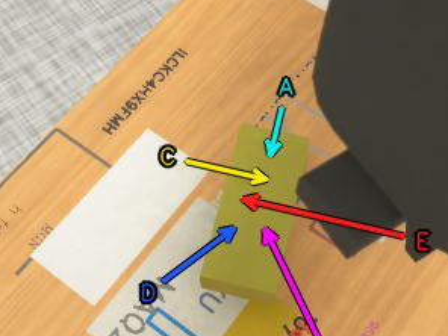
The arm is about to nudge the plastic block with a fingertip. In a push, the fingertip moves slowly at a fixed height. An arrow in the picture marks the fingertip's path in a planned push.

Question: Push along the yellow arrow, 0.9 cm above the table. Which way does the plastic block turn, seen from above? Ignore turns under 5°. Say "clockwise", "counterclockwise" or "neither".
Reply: clockwise
